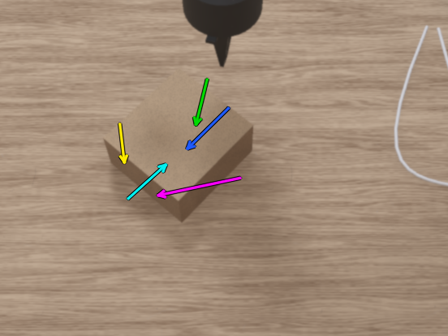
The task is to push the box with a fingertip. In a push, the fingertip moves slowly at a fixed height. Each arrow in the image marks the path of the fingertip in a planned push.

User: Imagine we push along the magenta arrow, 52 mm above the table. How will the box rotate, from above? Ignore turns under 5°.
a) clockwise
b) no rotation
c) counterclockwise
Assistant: a

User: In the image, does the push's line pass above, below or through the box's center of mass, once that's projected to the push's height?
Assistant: Below it

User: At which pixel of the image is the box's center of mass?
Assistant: (180, 144)

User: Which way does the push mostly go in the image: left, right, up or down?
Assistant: left

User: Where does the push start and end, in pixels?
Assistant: From (240, 177) to (158, 195)
